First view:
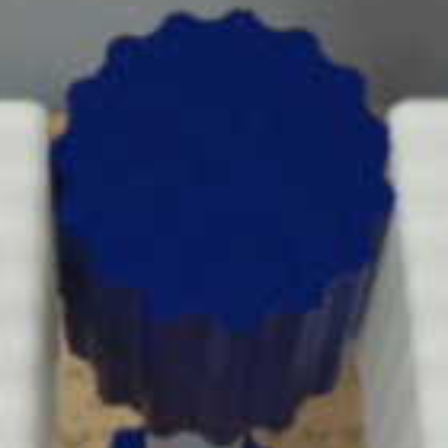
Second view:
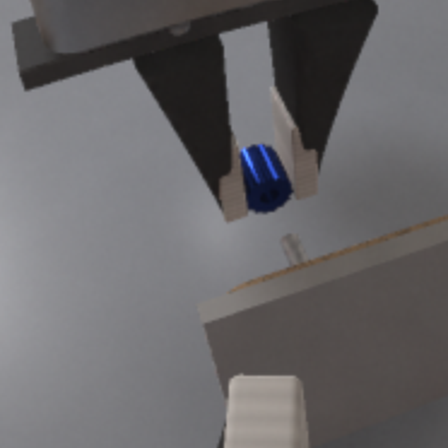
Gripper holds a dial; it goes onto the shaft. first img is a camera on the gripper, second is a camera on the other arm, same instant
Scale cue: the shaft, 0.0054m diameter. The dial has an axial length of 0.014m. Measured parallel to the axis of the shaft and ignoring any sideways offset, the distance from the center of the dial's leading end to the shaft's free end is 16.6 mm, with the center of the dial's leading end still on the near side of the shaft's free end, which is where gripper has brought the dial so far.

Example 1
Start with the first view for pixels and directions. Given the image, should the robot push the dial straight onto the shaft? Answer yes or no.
Yes. It's lined up and straight, so slide it straight on.
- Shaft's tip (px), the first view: (197, 409)
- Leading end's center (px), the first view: (209, 293)
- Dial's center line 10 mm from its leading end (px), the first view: (218, 204)
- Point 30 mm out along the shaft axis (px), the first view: (218, 168)
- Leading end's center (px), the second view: (269, 196)
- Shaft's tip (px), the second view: (289, 239)
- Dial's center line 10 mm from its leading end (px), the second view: (258, 172)
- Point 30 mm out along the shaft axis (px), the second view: (254, 164)
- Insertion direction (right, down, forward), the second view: [0.39, 0.73, -0.56]
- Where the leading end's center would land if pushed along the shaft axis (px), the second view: (289, 239)
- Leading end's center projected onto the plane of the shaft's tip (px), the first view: (198, 410)
